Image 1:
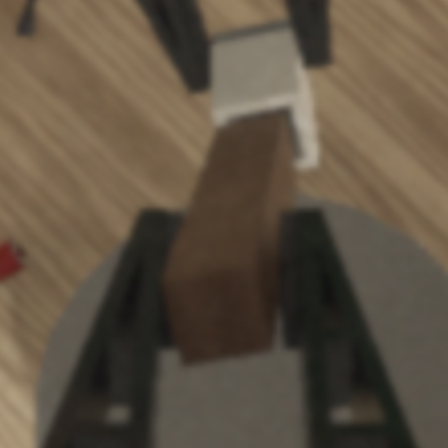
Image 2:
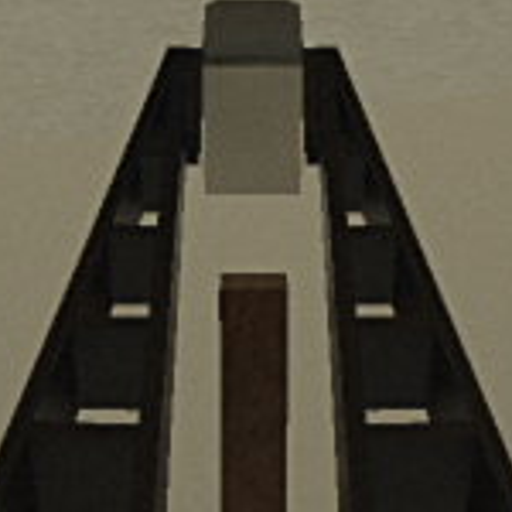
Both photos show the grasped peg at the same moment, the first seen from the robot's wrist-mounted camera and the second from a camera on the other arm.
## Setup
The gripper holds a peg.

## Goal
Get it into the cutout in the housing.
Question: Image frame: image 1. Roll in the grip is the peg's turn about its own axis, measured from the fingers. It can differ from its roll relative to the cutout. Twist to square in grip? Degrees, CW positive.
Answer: +13°
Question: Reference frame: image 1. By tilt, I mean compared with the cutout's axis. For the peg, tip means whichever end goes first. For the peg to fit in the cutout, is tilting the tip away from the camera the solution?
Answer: No
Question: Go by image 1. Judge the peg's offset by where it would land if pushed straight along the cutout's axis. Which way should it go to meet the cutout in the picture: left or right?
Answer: Right
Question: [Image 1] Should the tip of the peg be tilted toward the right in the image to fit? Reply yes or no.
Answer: no
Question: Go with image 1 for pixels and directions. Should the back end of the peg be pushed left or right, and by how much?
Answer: Right, 4°
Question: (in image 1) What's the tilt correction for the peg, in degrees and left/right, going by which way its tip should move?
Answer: 4° left
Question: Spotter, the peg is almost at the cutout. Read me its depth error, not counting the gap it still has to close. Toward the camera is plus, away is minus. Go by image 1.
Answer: +6.6 mm
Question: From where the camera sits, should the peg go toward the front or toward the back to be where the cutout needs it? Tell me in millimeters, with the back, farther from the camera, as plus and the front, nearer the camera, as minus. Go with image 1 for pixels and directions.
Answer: +6.6 mm
